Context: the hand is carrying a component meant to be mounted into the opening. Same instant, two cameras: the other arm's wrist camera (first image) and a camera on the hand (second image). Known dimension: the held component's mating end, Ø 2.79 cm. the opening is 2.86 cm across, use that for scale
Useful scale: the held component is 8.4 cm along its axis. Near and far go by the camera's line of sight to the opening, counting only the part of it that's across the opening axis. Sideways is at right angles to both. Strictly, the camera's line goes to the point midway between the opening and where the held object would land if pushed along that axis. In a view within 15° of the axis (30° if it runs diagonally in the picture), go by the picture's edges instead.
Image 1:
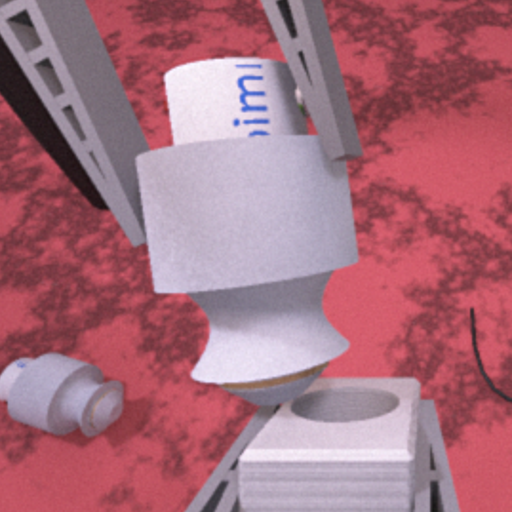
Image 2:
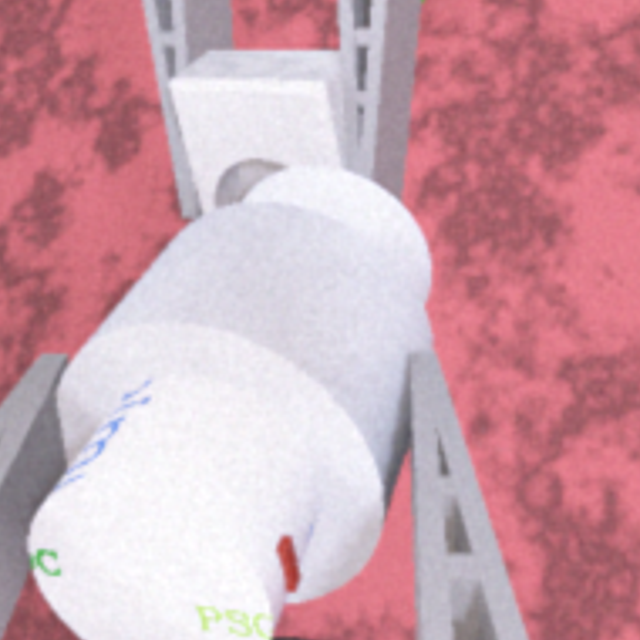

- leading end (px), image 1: (278, 396)
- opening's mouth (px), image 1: (345, 402)
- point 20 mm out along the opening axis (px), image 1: (345, 327)
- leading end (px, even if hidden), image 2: (345, 229)
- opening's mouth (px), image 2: (273, 218)
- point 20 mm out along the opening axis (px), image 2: (225, 274)
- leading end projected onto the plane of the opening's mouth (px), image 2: (349, 225)
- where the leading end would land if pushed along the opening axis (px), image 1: (278, 402)

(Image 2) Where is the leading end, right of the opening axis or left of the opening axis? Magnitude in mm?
right, 13.2 mm

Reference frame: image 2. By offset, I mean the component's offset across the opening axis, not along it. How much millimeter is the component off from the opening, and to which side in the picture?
13.2 mm to the right

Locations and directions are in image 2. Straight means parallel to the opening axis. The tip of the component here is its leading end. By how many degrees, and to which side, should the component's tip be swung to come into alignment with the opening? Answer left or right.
4 degrees, right

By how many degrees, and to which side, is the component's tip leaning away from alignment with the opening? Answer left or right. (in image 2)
4 degrees, left

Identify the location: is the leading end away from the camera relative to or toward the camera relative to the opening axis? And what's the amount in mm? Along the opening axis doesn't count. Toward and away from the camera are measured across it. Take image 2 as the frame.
toward, 11.8 mm

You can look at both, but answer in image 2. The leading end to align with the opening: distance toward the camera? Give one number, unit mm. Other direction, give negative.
-11.8

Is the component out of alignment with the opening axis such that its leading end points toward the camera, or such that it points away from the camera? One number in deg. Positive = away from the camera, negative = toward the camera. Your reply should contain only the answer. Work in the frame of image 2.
6

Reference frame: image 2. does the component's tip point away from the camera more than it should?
yes

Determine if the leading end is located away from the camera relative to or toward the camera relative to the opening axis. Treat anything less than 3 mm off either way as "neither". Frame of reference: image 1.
away

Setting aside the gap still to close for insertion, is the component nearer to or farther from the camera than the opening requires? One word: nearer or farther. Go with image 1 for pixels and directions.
farther
